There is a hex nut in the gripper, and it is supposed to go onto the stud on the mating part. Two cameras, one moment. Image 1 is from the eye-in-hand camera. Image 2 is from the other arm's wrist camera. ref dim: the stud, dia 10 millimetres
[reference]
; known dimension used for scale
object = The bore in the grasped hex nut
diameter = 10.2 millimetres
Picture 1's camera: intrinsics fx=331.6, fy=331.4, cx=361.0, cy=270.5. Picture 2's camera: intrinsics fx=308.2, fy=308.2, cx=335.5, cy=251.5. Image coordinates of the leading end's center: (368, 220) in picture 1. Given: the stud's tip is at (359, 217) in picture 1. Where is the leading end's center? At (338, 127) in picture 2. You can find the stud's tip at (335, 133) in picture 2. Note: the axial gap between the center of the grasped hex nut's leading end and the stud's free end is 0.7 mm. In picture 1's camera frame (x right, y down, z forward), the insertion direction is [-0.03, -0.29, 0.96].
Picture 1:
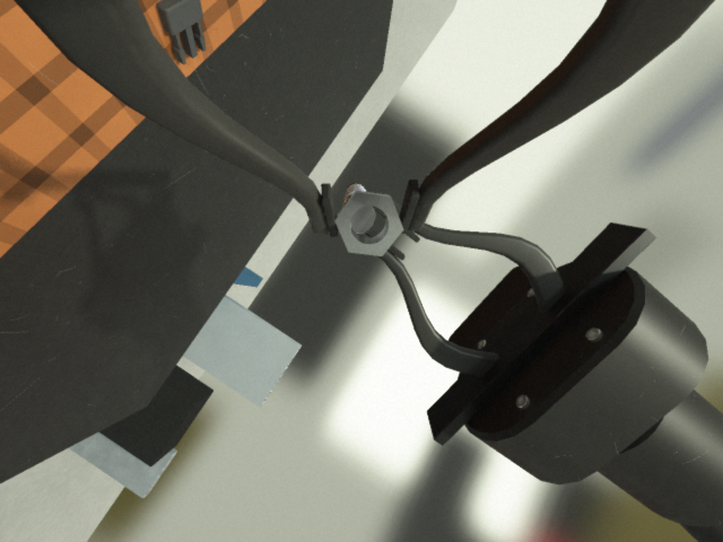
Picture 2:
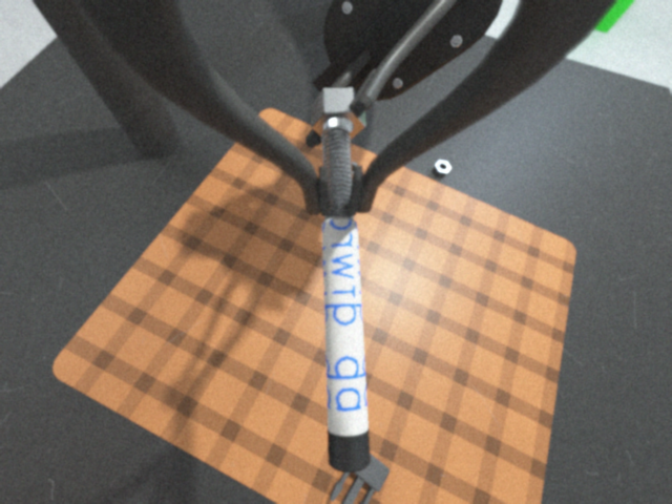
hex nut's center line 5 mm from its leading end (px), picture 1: (368, 223)
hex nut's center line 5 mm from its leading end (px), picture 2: (337, 114)

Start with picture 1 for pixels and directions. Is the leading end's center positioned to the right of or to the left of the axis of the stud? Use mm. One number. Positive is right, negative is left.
2

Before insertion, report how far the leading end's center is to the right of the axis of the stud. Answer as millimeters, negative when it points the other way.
2

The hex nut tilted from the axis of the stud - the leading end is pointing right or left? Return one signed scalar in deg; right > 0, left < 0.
0.0
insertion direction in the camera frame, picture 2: [0.04, 0.98, -0.20]
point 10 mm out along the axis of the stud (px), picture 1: (360, 223)
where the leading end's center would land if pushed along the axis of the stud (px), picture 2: (338, 129)
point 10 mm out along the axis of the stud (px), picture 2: (334, 107)
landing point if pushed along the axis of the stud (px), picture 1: (367, 220)
